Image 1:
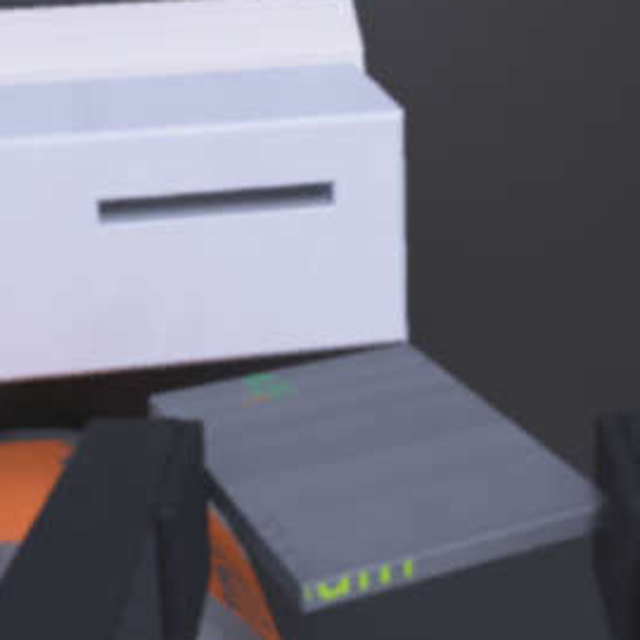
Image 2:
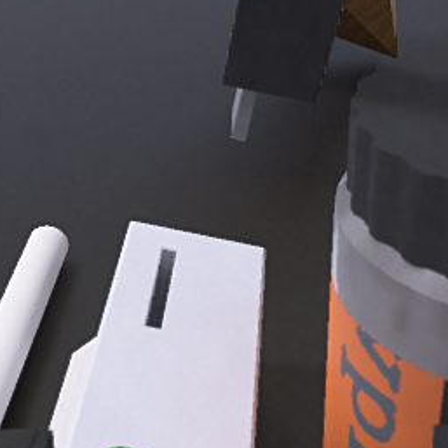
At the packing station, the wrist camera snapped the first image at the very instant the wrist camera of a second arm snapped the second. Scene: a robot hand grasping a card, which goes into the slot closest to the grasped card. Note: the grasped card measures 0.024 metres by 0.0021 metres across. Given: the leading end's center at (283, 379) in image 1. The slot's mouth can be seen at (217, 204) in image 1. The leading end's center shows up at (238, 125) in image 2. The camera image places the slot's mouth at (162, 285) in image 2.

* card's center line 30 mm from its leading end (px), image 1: (451, 542)
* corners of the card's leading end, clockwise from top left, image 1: (148, 396), (407, 342), (407, 364), (150, 419)
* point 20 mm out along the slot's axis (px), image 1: (241, 265)
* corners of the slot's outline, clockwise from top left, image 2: (163, 247), (177, 250), (161, 328), (145, 325)
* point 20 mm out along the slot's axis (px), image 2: (182, 183)
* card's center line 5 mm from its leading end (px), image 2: (245, 93)
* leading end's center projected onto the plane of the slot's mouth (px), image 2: (201, 287)
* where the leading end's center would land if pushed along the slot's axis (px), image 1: (238, 264)
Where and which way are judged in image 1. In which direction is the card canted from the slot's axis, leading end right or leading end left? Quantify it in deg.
left, 13 degrees
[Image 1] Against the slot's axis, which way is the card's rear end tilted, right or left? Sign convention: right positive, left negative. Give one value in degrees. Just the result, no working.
+13
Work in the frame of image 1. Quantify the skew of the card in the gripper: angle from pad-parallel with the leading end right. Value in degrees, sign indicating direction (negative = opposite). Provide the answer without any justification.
-26
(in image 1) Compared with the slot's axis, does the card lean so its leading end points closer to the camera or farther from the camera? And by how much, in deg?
closer, 5 degrees
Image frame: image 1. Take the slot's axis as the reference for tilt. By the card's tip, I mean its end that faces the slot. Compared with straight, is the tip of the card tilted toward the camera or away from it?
The tip is tilted 5° toward the camera.
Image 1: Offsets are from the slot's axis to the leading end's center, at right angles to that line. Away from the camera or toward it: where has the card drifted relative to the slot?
Away from it
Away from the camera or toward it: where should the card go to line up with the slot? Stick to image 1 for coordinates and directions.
Toward it
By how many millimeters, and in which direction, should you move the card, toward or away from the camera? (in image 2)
2.0 mm toward the camera
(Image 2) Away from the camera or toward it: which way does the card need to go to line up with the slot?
toward
